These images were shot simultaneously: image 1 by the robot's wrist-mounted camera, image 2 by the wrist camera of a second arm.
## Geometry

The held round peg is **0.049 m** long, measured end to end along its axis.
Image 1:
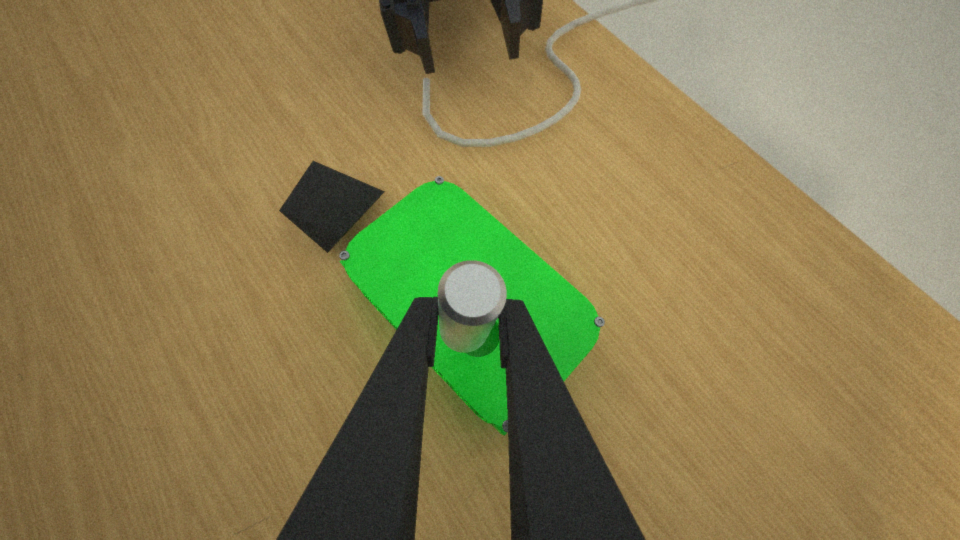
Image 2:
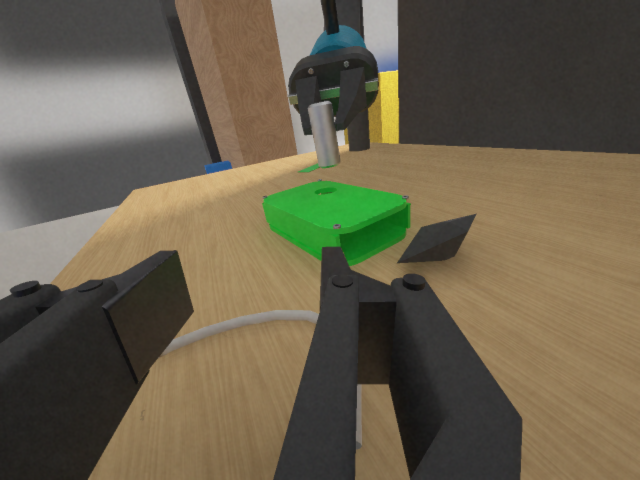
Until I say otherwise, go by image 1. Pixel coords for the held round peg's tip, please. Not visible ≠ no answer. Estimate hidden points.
(463, 328)
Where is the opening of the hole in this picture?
(477, 333)
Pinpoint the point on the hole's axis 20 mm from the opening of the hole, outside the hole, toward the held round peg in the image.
(479, 323)
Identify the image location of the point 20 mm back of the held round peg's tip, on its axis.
(466, 316)
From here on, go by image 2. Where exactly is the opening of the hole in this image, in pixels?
(325, 190)
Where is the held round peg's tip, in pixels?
(330, 166)
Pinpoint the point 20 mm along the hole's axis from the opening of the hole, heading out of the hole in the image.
(322, 168)
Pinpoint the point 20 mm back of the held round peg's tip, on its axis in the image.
(325, 142)
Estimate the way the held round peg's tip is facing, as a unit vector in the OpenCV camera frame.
[0.19, 0.88, 0.43]
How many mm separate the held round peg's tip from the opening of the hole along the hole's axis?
21.1 mm
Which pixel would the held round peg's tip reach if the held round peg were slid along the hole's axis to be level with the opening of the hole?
(332, 189)
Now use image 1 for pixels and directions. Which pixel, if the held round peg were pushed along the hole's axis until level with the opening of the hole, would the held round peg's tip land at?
(463, 339)
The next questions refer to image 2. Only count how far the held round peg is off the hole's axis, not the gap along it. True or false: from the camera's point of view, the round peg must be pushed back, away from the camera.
False
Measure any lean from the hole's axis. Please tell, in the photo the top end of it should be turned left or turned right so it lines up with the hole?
right
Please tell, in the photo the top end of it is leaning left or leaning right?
left
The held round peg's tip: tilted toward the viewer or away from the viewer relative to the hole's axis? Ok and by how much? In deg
0°
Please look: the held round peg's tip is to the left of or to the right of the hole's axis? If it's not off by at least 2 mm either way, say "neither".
Right
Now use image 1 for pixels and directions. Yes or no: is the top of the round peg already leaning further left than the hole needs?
no
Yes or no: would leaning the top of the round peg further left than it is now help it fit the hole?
yes
